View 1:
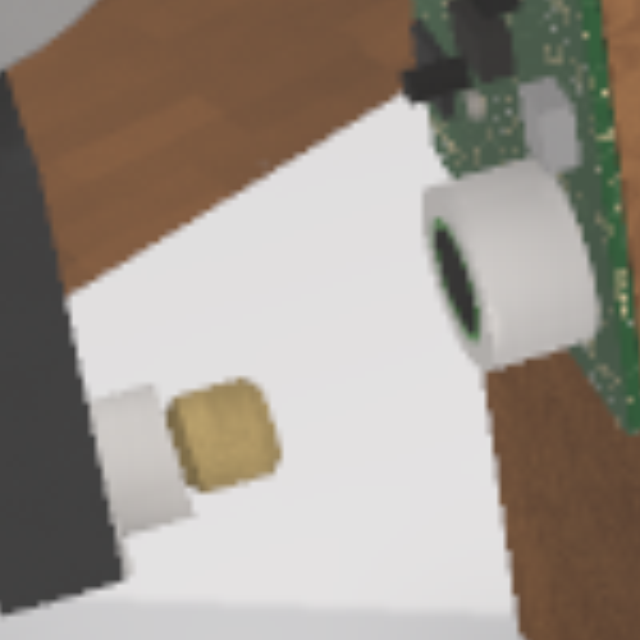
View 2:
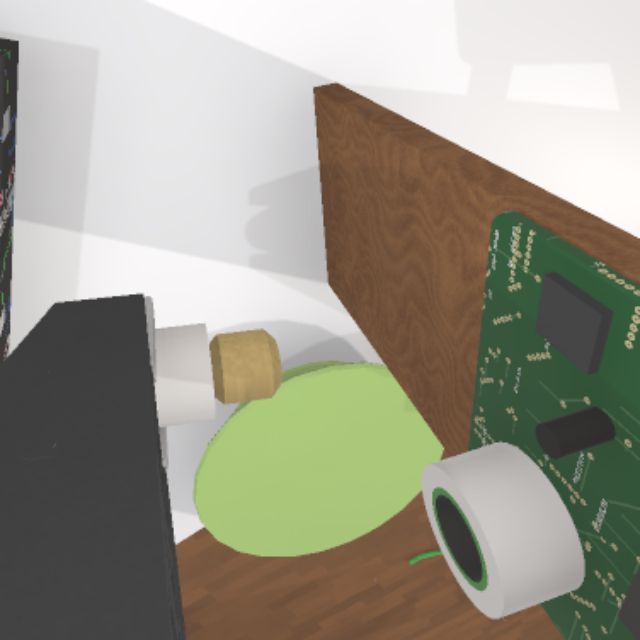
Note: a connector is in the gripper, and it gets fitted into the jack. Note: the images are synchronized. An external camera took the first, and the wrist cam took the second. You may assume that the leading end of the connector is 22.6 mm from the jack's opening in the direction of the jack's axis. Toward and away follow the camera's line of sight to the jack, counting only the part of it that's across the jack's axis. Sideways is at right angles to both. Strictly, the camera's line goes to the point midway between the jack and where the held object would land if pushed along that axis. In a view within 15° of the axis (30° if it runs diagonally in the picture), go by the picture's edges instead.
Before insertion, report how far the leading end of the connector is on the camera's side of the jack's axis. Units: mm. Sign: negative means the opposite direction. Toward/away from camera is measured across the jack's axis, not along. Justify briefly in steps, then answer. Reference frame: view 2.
View 2: tip at x=276, y=361, jack at x=457, y=537
View 1: tip at x=271, y=421, jack at x=456, y=280
Let g be the gap along the axis, d the offset away from view 2's camera, and s the offset downward in view 2
s ≈ -39.8 mm
In view 2 it looks 19.3 mm out along the axis: 0.95 g + 0.32 d + 0.06 s = 19.3
In view 1 it looks 11.5 mm across the axis (down is positive): 0.96 d - 0.27 s = 11.5
Solving: g = 22.6 mm, d = 0.8 mm
So: -0.8
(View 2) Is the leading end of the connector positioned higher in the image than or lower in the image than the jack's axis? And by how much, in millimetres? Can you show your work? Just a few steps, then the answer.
Tip at x=276, y=361, jack at x=457, y=537
Gap along the axis ≈ 22.6 mm
Pushed straight in, it lands at x=377, y=333
Its miss has a component of 217.6 px up in the image
Scale that way ≈ 5.46 px/mm
Offset = 217.6 / 5.46 = 39.9 mm
So: Higher, 39.9 mm
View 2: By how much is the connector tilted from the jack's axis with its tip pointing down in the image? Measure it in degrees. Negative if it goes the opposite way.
8
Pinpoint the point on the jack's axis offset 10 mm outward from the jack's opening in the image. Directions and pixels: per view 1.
x=385, y=301
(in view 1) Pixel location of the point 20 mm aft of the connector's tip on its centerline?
x=131, y=461
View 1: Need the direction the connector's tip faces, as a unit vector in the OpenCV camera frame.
[0.93, -0.29, 0.20]
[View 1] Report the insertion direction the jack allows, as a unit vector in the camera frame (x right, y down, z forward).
[0.89, -0.31, 0.34]
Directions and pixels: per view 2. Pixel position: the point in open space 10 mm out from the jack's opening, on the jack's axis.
x=407, y=554
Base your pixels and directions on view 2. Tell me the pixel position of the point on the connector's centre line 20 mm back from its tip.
x=180, y=374
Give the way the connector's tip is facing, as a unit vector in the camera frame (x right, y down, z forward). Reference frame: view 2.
[0.99, -0.10, 0.13]
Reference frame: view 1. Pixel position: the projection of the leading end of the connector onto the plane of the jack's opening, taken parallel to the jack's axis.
x=424, y=374
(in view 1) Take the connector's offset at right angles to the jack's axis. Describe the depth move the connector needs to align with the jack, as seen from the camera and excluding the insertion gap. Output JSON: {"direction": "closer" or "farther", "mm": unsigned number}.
{"direction": "closer", "mm": 38.2}
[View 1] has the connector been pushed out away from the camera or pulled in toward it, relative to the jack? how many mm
pushed out away from the camera, 38.2 mm
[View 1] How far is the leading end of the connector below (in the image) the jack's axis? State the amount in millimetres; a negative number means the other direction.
11.1
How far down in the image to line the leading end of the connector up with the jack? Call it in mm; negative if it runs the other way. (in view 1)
-11.1
